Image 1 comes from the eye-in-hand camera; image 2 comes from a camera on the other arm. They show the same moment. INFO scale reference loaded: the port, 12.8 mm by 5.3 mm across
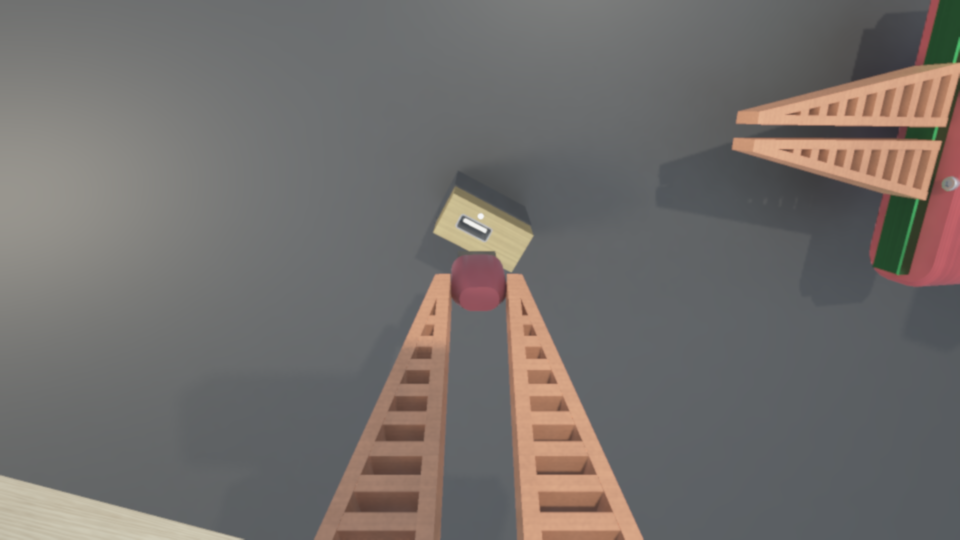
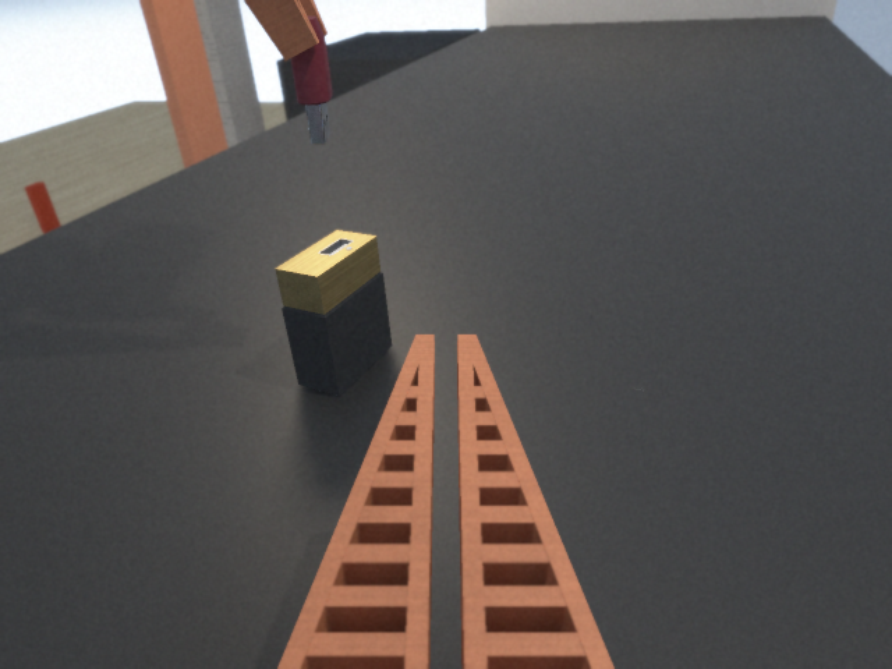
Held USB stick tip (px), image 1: (476, 257)
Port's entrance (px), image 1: (474, 228)
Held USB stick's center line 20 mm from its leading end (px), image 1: (478, 279)
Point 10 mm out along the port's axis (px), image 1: (473, 235)
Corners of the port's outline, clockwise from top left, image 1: (462, 214), (491, 229), (485, 241), (456, 226)
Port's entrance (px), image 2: (336, 246)
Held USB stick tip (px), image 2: (321, 138)
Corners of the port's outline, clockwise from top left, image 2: (318, 253), (340, 239), (352, 240), (331, 255)
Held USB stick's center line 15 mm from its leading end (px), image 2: (314, 89)
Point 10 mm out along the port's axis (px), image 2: (331, 219)
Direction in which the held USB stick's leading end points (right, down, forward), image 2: [0.04, 0.84, 0.54]
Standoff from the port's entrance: 37.3 mm
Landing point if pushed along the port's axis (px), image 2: (338, 248)
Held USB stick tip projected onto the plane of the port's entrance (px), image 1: (476, 225)
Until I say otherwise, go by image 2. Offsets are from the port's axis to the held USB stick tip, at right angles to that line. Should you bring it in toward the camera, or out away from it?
Out away from it
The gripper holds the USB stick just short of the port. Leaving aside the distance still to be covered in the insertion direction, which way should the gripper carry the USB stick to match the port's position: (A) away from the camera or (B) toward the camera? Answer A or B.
A
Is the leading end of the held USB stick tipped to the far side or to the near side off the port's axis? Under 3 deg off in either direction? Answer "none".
none
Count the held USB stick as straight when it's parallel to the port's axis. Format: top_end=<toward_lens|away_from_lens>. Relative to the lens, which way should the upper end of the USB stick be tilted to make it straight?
top_end=away_from_lens
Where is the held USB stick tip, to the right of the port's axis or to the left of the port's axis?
Right
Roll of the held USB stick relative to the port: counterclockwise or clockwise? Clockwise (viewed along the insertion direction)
Counterclockwise
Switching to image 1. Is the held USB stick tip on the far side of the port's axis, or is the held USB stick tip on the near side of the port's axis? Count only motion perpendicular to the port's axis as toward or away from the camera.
Near side
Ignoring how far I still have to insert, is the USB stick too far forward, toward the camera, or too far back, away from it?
It's too far forward.
